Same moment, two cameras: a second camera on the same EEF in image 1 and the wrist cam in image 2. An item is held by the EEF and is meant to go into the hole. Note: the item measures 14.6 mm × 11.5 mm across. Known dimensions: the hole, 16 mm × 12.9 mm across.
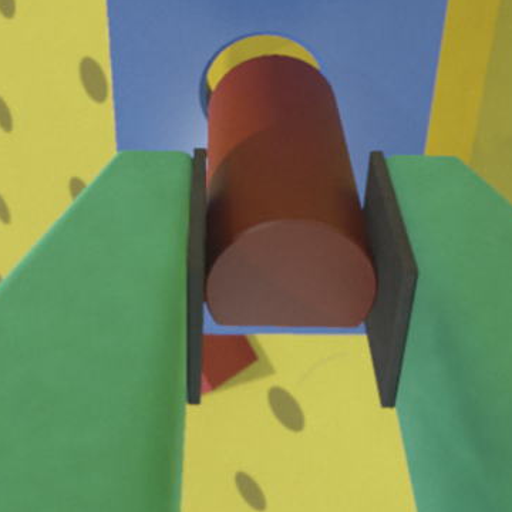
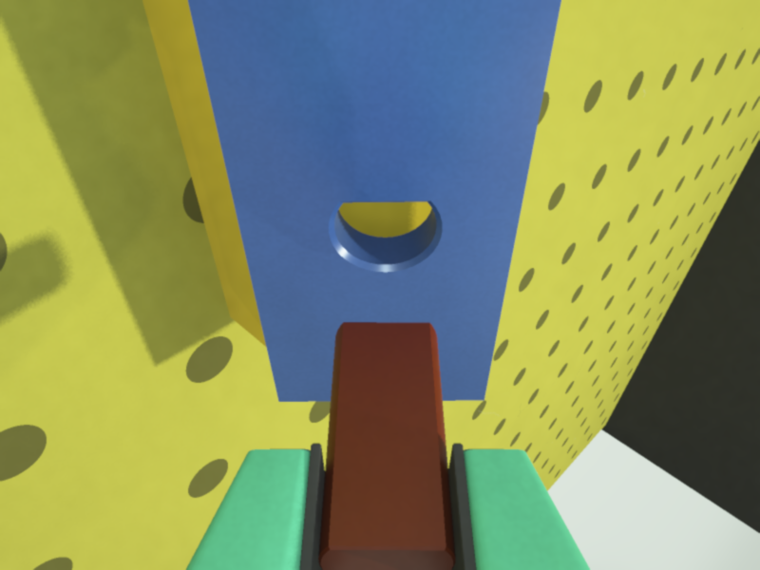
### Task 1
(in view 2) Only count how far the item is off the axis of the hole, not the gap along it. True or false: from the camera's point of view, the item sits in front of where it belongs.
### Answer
False
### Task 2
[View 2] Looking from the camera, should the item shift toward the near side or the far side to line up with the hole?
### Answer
Near side
